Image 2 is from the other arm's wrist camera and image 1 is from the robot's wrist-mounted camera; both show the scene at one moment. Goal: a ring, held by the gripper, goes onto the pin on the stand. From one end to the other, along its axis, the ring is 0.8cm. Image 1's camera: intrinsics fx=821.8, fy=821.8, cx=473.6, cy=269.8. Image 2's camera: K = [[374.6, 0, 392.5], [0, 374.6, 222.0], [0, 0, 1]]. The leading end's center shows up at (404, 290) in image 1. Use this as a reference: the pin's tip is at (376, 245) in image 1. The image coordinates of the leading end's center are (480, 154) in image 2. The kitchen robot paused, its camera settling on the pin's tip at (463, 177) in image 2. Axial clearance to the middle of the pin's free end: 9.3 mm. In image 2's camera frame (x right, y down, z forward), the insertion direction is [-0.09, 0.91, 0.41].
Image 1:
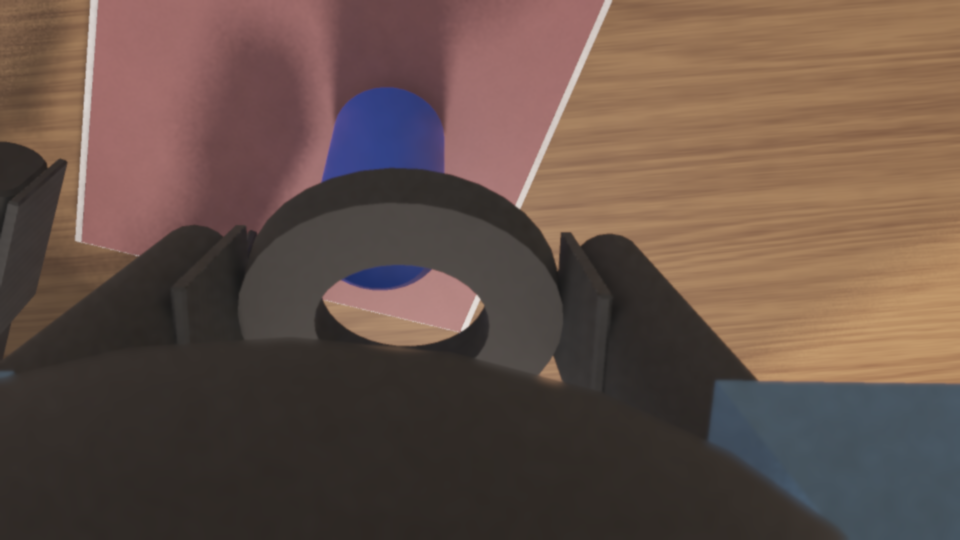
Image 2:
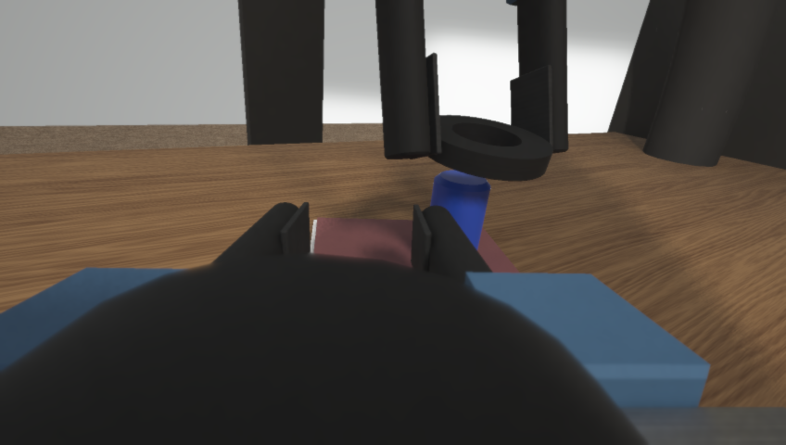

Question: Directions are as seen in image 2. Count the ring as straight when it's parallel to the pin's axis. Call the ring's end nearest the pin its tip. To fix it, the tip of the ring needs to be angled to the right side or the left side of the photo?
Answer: It needs to be angled to the right side.
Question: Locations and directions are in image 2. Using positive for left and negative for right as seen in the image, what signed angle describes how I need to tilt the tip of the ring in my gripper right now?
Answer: -4.1°
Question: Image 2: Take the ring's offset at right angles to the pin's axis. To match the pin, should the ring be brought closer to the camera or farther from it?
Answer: Closer
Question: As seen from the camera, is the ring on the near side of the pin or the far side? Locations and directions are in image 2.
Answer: far
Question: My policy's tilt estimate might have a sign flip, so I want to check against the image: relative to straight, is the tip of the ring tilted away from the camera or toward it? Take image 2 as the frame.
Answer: The tip is tilted away from the camera.
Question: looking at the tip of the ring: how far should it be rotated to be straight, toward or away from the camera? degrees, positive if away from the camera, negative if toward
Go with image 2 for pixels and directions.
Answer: -5.3°
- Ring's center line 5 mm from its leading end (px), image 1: (403, 314)
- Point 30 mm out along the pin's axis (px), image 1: (361, 376)
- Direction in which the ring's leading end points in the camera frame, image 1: [-0.02, -0.69, 0.72]
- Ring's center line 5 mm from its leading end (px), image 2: (484, 141)
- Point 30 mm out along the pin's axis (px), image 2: (477, 95)
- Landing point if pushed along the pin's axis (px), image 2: (476, 178)
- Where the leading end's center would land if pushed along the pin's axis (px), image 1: (406, 255)
